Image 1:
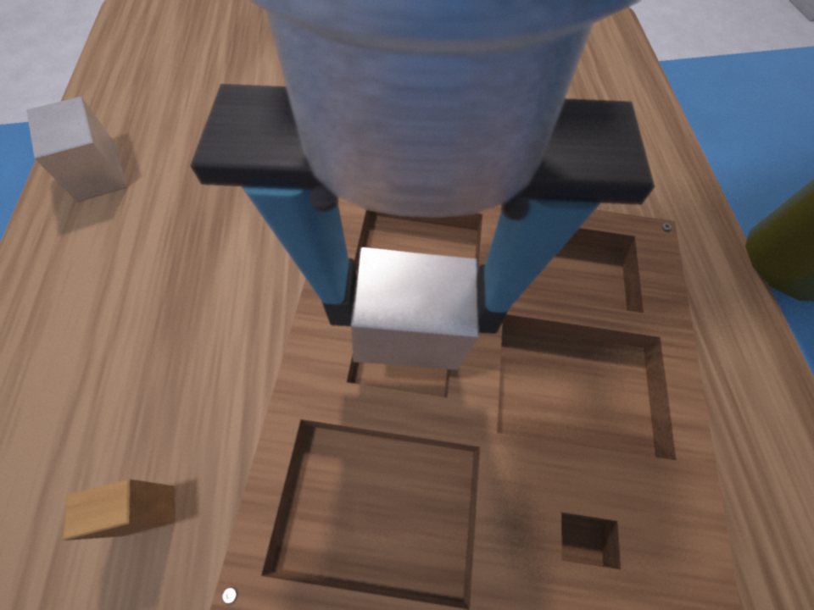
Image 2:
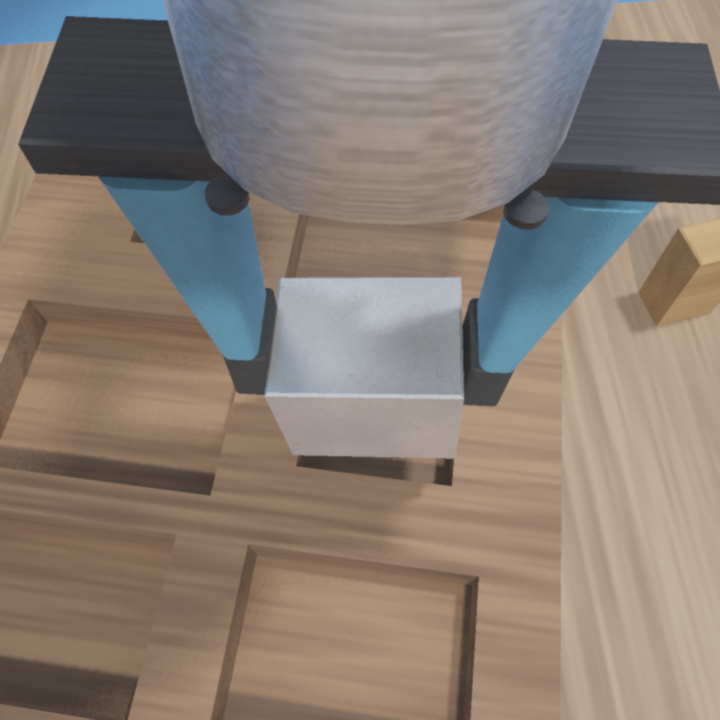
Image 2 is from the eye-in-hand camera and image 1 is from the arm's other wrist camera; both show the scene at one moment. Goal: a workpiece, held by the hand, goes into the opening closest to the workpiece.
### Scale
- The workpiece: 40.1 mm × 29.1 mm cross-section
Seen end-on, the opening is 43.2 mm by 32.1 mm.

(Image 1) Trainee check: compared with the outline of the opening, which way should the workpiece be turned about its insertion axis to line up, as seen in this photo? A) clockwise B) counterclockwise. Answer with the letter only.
A
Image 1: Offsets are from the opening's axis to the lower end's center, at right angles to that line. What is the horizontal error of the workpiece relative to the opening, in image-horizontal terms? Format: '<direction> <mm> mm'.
right 0.9 mm
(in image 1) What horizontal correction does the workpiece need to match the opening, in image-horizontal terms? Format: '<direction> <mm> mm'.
left 0.9 mm
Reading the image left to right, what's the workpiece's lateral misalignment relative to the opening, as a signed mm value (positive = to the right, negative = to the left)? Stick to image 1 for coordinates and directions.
+0.9 mm
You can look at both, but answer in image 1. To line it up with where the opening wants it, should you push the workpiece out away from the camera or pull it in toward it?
Pull in
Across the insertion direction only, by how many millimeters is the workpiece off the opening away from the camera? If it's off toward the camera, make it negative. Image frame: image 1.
+2.9 mm
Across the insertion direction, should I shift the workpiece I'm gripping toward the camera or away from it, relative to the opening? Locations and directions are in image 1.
I should shift it toward the camera.
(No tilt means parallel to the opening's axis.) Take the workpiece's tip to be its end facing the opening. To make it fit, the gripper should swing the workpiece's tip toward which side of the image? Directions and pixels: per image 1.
Right
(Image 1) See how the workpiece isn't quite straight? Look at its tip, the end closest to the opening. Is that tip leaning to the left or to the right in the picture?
Left
